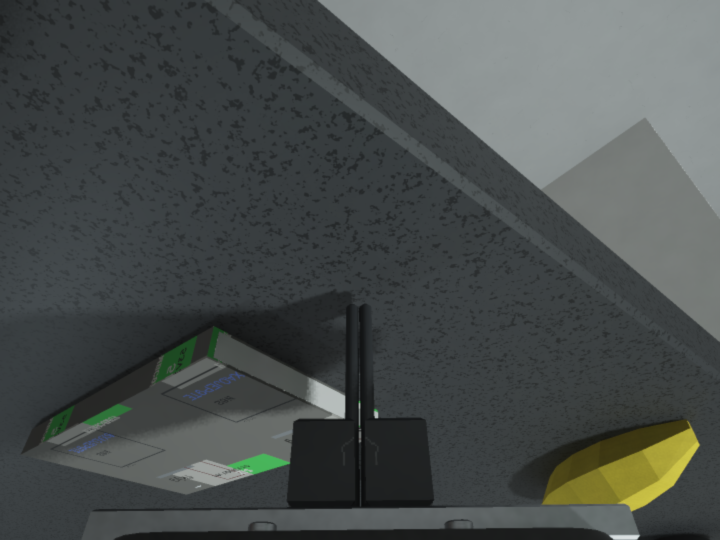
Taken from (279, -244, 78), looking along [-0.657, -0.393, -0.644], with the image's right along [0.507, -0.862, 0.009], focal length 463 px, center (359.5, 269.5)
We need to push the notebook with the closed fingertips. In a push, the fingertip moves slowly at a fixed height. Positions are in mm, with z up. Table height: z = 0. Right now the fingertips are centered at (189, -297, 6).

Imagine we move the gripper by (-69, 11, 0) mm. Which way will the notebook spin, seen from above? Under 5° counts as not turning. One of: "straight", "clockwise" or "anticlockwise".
straight

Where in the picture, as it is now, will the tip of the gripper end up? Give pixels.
(236, 400)

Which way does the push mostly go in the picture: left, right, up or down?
left
